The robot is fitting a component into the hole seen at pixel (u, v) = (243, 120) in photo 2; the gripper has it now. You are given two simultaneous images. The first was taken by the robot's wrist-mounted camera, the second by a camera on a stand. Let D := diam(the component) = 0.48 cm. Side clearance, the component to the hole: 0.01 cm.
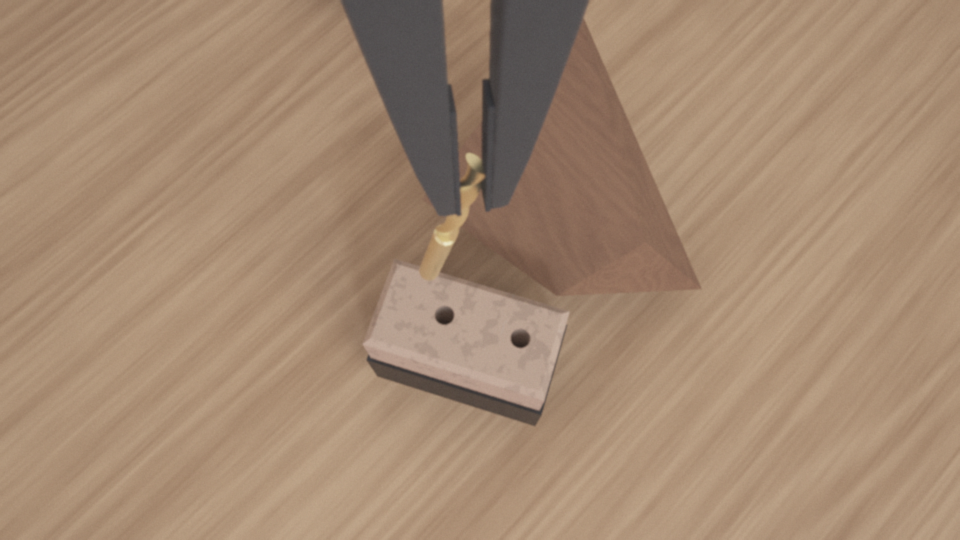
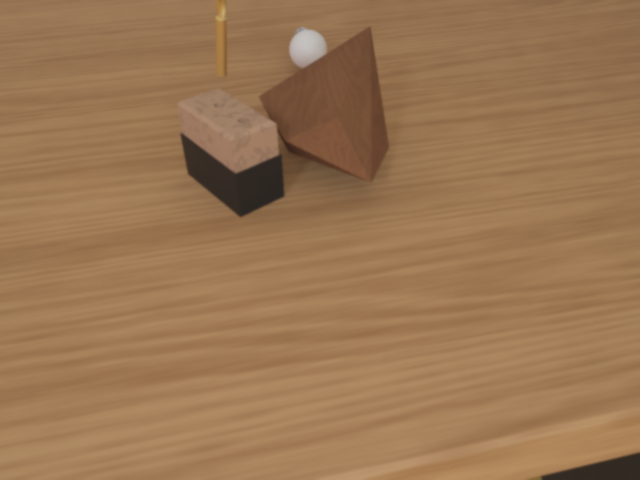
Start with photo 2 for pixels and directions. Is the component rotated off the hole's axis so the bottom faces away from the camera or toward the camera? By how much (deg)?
Away, 9 degrees
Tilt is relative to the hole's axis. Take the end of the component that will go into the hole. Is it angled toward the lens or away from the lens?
Away from the lens
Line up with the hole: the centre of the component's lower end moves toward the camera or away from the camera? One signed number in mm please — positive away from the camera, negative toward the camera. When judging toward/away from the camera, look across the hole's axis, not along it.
-25.5
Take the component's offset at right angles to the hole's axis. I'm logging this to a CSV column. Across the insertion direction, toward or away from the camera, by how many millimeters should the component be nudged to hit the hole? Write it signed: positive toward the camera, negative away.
25.5
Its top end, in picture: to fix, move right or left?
left
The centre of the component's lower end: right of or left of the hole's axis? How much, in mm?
Left, 7.1 mm
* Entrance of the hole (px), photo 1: (520, 338)
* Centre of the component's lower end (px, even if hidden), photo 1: (428, 271)
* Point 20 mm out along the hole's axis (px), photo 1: (525, 317)
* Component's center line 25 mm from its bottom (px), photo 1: (443, 239)
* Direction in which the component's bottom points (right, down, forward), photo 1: [-0.19, 0.27, 0.94]
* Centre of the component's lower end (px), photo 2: (221, 75)
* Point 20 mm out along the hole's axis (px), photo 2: (238, 77)
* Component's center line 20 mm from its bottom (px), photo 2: (221, 35)
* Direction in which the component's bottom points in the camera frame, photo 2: [-0.11, 0.67, 0.73]
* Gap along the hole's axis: 10.8 mm
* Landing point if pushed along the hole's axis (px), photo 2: (224, 96)
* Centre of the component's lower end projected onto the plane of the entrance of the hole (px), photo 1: (431, 285)
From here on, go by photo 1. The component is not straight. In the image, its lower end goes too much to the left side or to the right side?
left
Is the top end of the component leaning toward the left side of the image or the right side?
Right side
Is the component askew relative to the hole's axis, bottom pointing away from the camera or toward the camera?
Away
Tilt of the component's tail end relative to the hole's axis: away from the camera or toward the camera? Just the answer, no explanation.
Toward
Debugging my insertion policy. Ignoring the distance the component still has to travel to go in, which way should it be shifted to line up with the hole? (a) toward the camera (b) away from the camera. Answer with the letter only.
a
